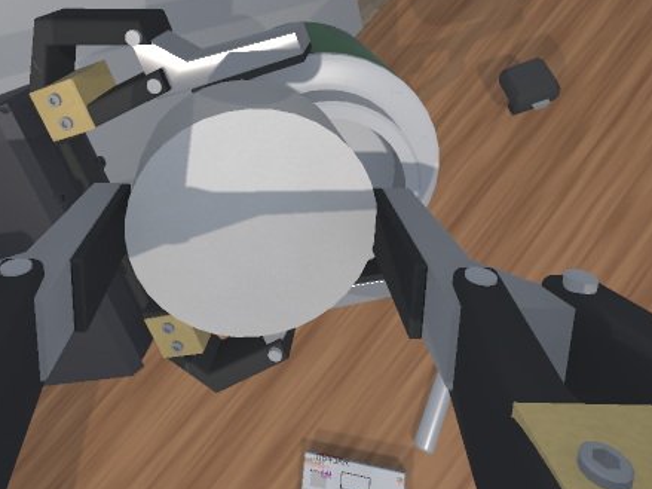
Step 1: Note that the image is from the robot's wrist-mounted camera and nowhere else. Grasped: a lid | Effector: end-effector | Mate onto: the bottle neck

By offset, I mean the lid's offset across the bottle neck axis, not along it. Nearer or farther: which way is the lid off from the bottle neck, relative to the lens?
Nearer
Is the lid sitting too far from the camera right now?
No
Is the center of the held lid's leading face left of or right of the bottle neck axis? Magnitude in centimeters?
left, 2.26 cm
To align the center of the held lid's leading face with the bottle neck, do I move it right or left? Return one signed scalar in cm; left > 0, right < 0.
-2.26
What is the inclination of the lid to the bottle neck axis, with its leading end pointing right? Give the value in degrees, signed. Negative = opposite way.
-6
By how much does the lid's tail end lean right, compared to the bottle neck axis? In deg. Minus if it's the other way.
6
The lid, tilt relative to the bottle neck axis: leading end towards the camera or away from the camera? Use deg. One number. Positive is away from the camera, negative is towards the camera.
-1
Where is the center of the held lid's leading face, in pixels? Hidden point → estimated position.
(244, 181)
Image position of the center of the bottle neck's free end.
(329, 190)
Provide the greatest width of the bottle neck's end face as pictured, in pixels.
177 px
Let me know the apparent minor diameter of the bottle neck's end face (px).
161 px
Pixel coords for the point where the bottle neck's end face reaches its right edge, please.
(418, 181)
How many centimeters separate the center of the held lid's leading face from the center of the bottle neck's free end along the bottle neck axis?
0.35 cm
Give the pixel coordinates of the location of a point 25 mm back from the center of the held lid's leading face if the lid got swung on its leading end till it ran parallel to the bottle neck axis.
(241, 228)
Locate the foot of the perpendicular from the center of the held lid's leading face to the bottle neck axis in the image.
(331, 196)
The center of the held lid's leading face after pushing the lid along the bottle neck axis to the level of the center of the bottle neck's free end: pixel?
(245, 176)
